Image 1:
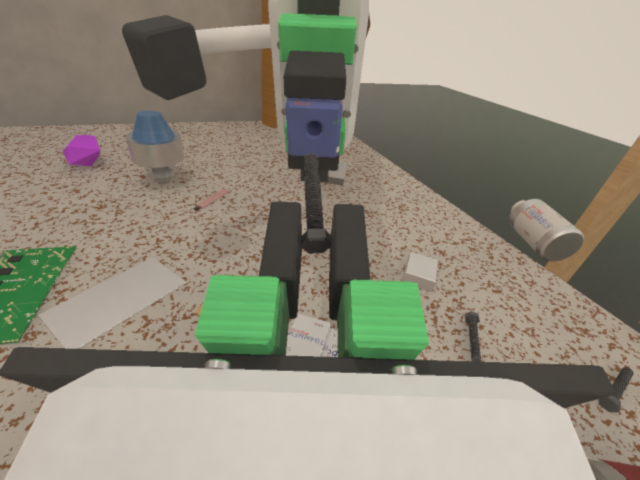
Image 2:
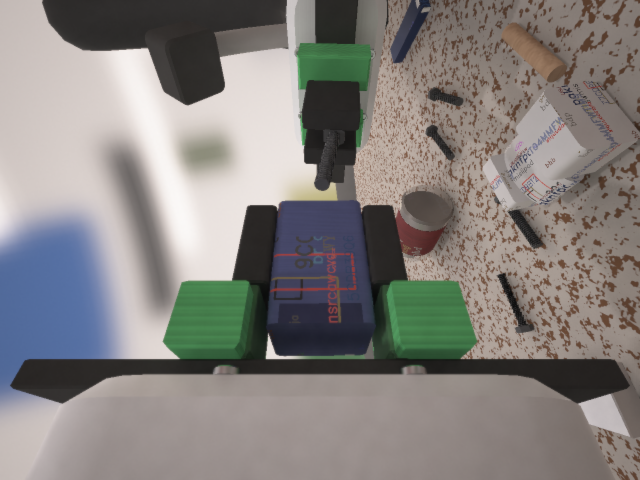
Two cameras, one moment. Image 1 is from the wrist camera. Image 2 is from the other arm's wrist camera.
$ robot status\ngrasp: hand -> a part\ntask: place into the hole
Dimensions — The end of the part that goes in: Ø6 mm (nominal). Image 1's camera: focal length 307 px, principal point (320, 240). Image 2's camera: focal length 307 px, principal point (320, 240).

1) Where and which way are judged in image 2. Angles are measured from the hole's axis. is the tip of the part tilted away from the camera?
no
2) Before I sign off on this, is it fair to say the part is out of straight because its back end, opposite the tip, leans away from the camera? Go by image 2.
Yes
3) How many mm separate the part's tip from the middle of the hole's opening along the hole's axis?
17.5 mm
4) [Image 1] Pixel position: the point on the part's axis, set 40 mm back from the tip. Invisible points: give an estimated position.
(316, 246)
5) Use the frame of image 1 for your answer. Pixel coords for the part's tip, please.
(310, 158)
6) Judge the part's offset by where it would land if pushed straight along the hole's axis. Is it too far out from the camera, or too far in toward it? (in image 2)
Too far in toward the camera, 0.7 mm.
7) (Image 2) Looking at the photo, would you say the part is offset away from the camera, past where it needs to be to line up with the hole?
No
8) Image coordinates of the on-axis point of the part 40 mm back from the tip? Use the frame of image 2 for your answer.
(334, 132)
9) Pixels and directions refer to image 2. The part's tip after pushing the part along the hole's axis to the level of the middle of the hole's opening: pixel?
(322, 220)
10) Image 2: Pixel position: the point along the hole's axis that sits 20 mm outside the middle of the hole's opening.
(314, 182)
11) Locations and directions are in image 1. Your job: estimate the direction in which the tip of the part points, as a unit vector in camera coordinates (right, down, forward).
[-0.06, -0.85, 0.53]
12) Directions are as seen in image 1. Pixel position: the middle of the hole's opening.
(314, 129)
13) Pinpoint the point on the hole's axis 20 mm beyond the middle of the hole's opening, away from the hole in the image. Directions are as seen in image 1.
(312, 156)
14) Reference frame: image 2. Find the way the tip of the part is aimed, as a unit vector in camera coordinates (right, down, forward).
[-0.15, 0.72, -0.68]
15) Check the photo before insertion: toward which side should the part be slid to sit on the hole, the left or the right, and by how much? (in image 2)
The left, 2.6 mm
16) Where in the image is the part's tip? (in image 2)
(321, 185)
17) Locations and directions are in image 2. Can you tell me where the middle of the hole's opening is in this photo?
(314, 221)
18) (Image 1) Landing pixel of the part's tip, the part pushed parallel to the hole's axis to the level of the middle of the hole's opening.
(312, 135)
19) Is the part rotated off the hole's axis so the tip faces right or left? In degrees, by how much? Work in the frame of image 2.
left, 9 degrees
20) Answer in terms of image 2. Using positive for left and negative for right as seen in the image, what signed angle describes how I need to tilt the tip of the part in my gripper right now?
-9°
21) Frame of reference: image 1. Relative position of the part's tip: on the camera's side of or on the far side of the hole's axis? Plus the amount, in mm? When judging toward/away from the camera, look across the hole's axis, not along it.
far side, 2.6 mm
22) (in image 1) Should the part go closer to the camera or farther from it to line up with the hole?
Closer
